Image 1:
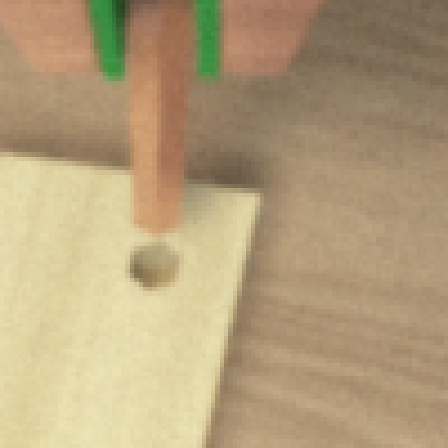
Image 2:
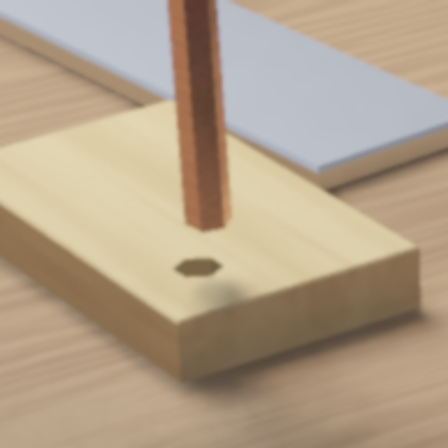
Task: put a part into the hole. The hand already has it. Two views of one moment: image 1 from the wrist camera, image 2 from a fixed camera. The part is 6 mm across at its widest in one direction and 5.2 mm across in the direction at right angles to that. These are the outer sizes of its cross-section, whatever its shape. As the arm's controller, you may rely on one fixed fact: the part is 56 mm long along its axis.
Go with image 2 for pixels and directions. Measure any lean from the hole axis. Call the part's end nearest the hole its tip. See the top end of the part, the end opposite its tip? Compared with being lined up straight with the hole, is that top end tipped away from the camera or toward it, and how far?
Toward the camera, 3 degrees.
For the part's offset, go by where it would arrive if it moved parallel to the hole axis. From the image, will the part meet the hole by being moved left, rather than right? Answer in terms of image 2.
Yes
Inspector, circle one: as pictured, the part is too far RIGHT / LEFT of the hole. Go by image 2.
Right
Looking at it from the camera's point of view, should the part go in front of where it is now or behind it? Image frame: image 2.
behind
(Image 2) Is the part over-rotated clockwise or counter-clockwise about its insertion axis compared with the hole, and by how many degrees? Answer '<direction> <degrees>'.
counter-clockwise 11
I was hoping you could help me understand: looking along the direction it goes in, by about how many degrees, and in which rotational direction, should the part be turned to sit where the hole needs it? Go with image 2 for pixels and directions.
11° clockwise
